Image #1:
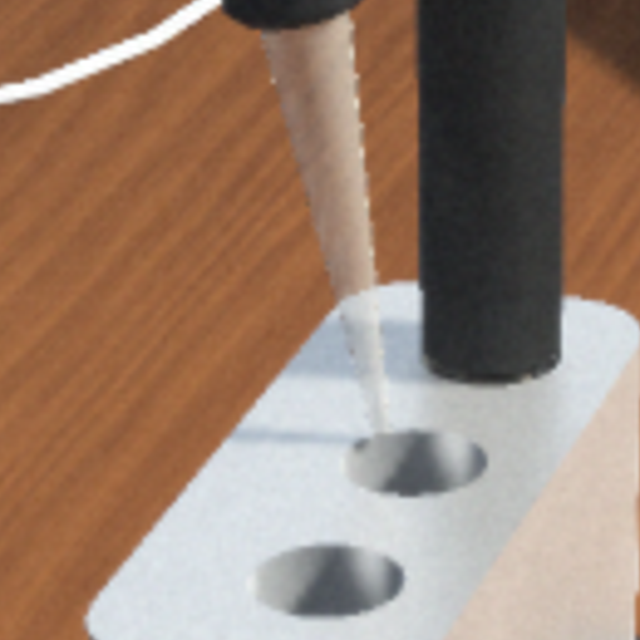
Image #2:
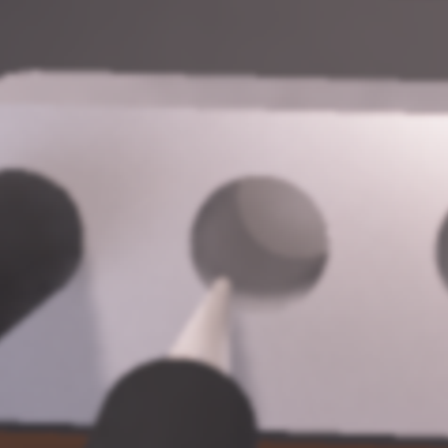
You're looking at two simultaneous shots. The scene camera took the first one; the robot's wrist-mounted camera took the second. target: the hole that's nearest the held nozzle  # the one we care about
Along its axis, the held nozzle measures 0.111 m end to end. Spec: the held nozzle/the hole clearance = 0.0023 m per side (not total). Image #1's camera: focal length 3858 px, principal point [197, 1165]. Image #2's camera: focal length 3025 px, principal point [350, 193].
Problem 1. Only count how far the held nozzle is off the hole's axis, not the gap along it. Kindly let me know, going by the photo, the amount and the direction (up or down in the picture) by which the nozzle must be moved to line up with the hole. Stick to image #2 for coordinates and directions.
Up, 3.5 mm
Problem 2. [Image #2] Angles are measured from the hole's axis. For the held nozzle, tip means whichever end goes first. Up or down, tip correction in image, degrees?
Down 8.8°
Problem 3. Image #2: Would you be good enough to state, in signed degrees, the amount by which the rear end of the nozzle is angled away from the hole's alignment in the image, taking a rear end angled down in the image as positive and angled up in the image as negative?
+8.8°
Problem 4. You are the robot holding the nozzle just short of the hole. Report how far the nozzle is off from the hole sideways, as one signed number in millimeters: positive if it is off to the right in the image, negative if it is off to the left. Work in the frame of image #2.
-2.9 mm
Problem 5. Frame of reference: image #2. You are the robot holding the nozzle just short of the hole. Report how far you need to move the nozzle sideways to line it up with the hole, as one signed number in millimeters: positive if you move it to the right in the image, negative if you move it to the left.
+2.9 mm
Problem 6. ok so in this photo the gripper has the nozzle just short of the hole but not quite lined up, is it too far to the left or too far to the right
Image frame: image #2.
too far to the left
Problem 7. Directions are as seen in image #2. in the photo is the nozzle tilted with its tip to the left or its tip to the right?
left
